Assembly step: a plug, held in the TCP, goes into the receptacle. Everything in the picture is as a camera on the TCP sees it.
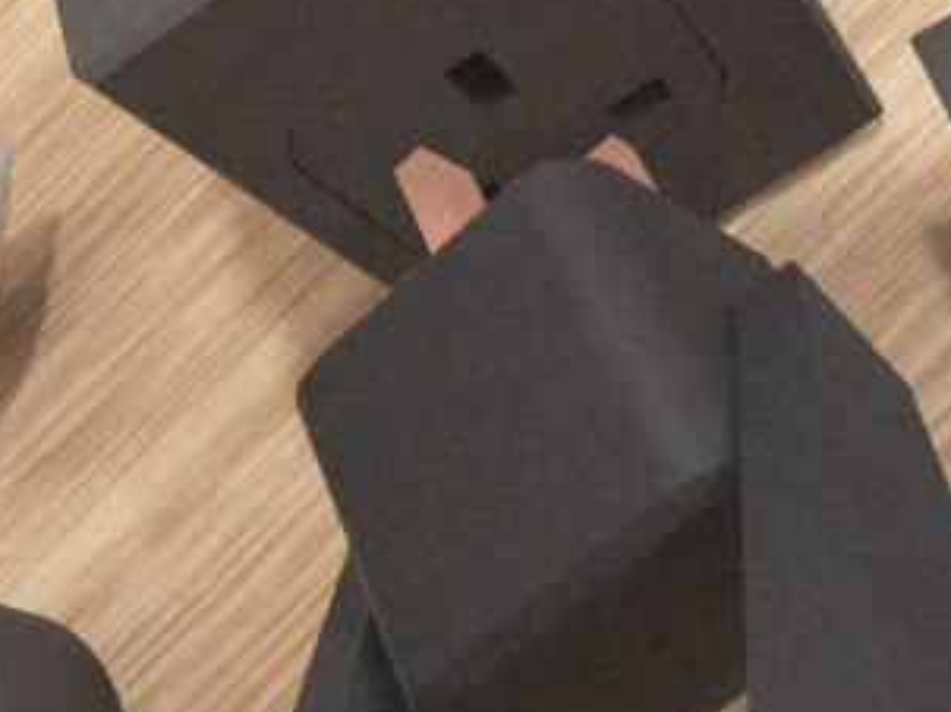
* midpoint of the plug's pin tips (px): x=475, y=191
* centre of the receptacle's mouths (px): x=516, y=116
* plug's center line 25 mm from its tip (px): x=564, y=368
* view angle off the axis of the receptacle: 51°
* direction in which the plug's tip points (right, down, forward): [-0.40, -0.75, 0.53]
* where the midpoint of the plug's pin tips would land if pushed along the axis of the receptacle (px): x=465, y=165
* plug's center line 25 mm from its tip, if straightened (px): x=549, y=378
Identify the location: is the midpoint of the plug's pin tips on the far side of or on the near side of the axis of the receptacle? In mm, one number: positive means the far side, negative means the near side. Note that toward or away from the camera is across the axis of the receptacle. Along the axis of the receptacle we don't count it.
4.6
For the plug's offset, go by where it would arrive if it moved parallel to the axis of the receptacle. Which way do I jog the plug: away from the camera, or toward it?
toward
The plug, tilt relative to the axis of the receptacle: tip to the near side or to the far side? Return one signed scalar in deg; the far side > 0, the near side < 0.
1
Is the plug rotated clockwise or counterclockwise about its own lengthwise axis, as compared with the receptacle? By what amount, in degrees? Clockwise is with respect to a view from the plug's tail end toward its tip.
counterclockwise, 9°
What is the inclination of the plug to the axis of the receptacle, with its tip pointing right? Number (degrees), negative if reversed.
-4
